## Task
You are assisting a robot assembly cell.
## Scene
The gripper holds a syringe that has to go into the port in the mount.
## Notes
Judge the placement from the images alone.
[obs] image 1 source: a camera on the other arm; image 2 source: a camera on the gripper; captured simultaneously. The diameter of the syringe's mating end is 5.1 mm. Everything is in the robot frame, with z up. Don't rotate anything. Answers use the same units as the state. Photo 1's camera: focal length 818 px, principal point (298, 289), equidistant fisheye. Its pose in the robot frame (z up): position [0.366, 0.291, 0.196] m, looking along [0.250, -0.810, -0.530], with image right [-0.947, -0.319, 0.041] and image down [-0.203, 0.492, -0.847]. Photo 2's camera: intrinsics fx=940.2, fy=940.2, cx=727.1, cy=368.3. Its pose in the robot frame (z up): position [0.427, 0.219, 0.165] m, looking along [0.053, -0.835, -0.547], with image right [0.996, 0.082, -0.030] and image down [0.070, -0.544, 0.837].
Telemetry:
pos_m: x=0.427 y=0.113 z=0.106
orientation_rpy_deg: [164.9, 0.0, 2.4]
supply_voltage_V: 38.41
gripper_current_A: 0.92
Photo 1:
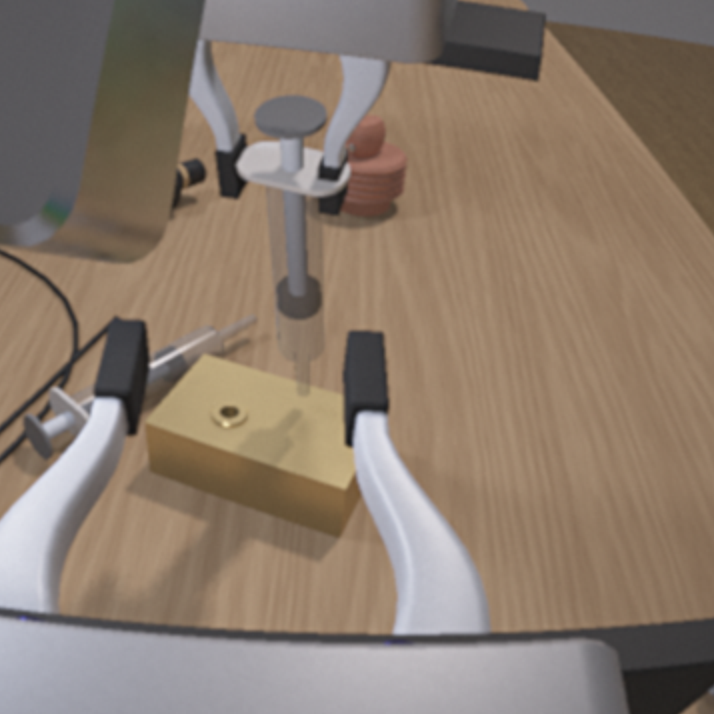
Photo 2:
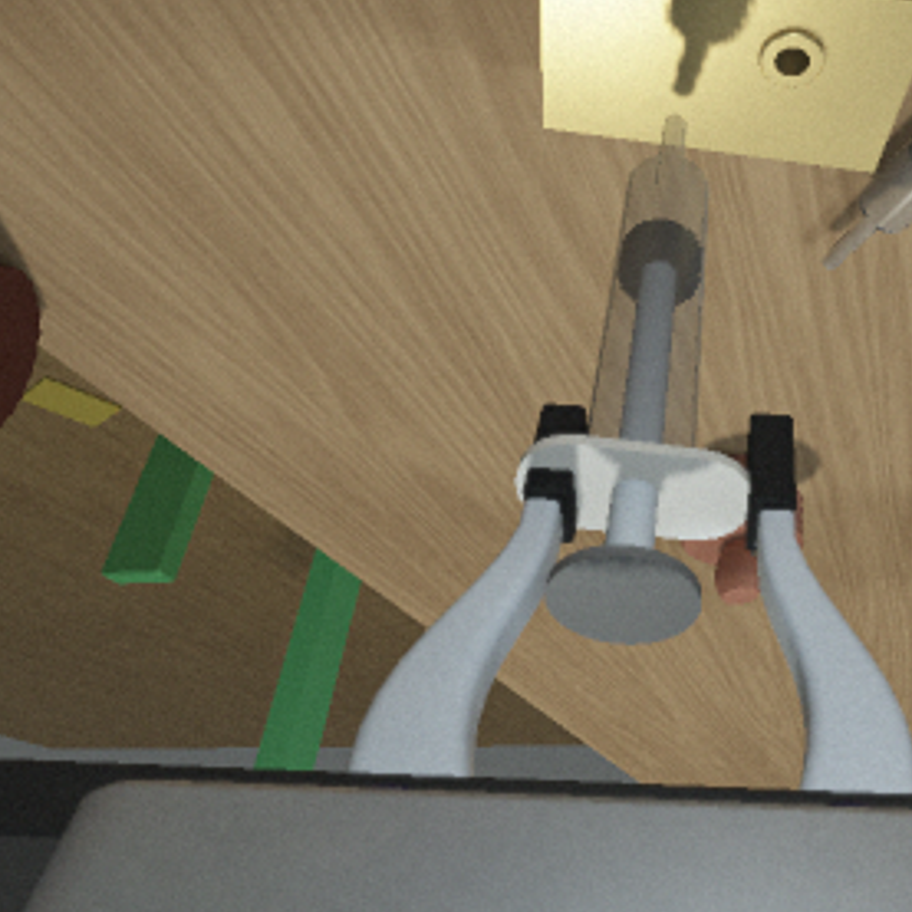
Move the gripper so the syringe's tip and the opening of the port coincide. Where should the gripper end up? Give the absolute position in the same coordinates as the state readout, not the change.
x=0.448 y=0.126 z=0.101

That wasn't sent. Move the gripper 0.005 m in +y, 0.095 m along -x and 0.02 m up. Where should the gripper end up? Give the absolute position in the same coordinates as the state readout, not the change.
x=0.332 y=0.118 z=0.126
